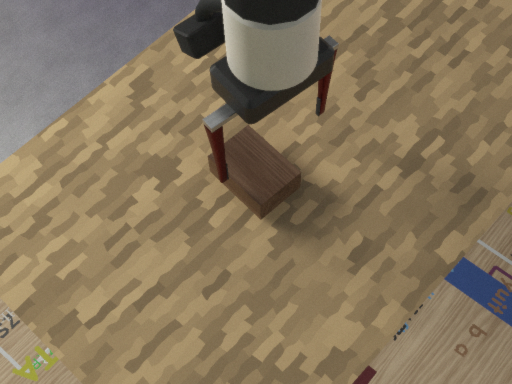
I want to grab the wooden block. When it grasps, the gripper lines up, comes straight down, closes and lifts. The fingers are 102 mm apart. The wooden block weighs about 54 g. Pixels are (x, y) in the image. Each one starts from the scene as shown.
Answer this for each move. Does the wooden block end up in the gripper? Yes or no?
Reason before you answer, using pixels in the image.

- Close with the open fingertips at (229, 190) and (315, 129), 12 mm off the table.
Way in: clear.
The fingers overlap it by 14 mm from their tips.
Width at the pads: 49 mm
Once gripped, the pads press on it head-on.
Weight: about 54 g
Center of mass: (254, 171), 1 mm horizontally from the middle of where it's gripped
The pads can hold that.
Answer: Yes

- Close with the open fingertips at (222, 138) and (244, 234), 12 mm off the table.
Way in: clear.
The fingers overlap it by 15 mm from their tips.
They meet a corner or a slope.
That's too steep for friction to hold.
Answer: No
